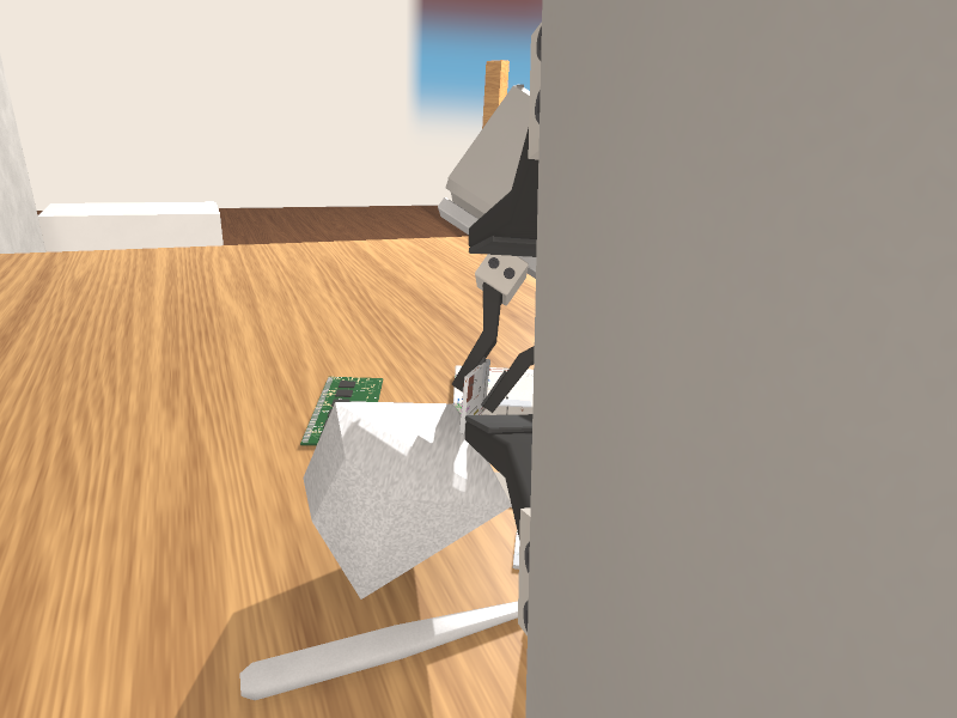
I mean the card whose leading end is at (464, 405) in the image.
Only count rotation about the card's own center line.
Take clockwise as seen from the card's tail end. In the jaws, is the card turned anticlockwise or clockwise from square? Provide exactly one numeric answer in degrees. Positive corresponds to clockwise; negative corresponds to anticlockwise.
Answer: 26
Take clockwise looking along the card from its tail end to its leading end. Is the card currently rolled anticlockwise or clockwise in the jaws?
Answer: clockwise
